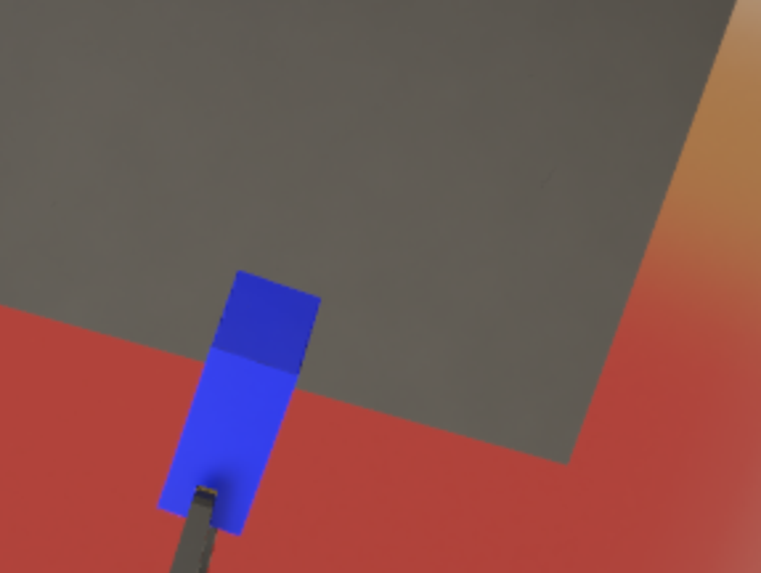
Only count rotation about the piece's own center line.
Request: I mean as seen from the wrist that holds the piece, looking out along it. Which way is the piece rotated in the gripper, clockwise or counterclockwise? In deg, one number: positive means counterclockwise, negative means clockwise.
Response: 0
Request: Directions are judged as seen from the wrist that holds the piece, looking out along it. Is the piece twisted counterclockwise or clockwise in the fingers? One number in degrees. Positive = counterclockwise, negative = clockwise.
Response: 0
